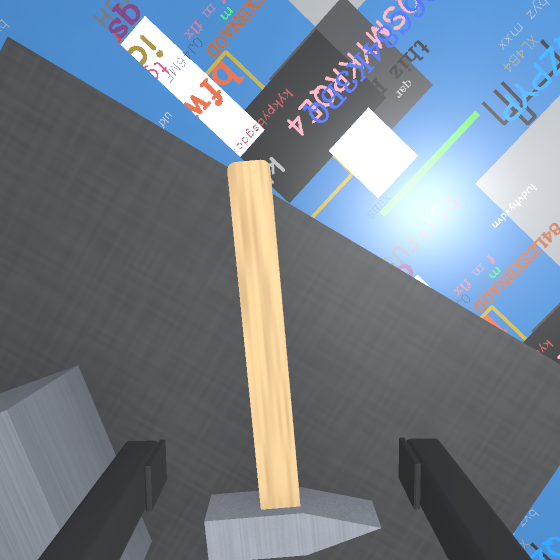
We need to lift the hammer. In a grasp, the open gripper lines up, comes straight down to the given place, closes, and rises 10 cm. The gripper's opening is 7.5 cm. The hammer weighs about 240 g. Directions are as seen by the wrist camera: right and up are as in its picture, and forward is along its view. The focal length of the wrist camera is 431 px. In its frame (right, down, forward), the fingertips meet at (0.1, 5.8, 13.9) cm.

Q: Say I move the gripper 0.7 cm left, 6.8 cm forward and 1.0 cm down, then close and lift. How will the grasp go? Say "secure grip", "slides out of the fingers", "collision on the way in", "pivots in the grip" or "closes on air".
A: secure grip

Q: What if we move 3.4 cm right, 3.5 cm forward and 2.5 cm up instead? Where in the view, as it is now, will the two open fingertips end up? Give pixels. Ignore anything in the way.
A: (272, 362) and (458, 360)

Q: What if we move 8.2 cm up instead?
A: (166, 205) and (398, 203)

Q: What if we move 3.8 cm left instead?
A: (47, 459) and (279, 457)

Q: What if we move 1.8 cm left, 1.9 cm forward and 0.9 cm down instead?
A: (130, 463) and (335, 462)
